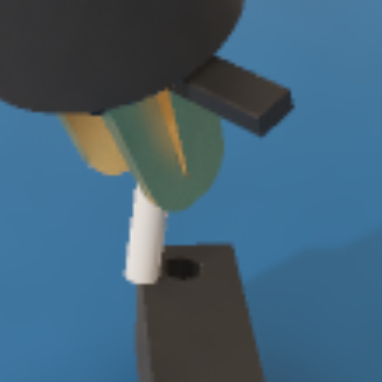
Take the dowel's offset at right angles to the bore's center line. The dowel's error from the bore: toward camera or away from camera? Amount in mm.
Toward camera, 5 mm.

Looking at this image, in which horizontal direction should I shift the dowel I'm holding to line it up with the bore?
To the right.

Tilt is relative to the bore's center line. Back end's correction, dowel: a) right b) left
b

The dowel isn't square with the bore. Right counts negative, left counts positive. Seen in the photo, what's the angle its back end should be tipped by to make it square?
5°

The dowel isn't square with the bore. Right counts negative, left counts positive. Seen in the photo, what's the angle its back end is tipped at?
-5°
